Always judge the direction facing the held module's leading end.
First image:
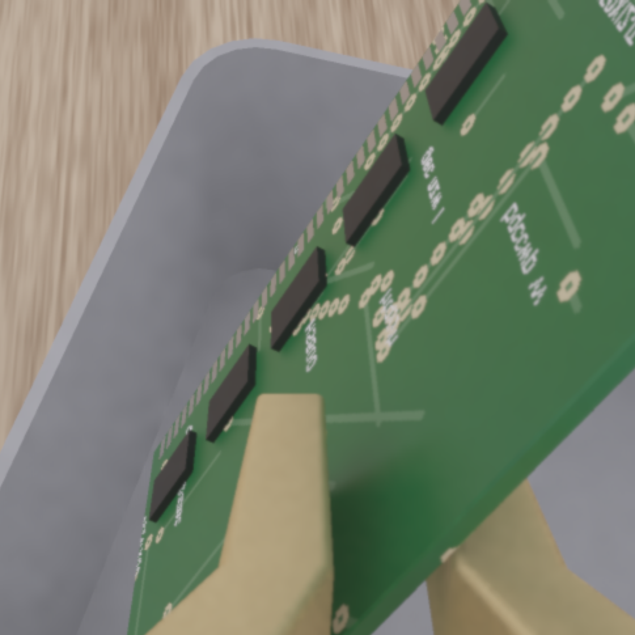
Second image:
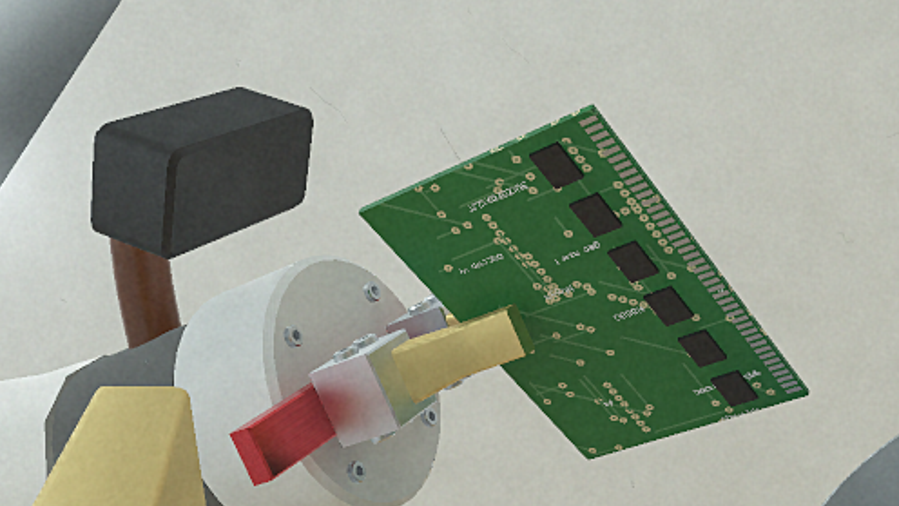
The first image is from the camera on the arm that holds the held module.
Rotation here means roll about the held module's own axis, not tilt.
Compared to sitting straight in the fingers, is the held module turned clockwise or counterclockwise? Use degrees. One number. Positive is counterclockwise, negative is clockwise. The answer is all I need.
30
